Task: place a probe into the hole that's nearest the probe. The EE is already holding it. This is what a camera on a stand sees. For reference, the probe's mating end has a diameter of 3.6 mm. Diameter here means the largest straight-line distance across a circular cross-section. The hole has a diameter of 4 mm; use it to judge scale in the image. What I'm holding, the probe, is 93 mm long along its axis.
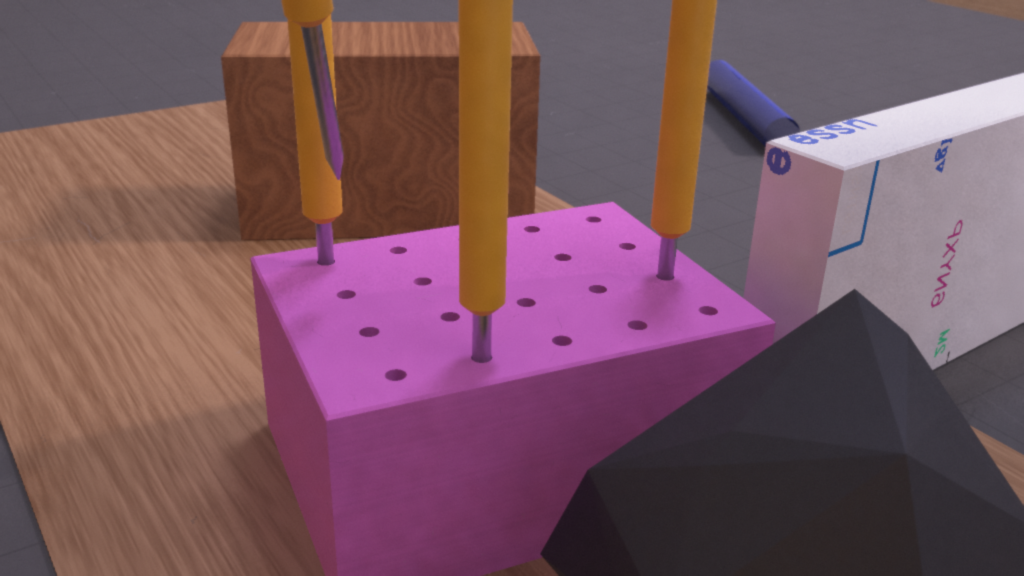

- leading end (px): [338, 179]
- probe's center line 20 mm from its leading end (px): [322, 91]
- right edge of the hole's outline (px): [355, 293]
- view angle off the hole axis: 62°
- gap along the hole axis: 26.0 mm
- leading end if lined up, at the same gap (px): [339, 179]
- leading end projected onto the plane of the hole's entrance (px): [345, 294]
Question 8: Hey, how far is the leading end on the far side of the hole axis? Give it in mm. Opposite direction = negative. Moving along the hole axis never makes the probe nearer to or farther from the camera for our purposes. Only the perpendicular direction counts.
0.1
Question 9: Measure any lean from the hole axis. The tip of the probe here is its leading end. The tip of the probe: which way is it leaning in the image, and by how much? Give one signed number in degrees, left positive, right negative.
-5°
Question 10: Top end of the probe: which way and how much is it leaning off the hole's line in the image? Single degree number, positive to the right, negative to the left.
-5°
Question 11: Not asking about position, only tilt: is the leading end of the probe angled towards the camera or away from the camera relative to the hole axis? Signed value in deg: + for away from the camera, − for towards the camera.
14
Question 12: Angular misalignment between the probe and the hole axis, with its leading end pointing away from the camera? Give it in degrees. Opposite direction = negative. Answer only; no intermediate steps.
14
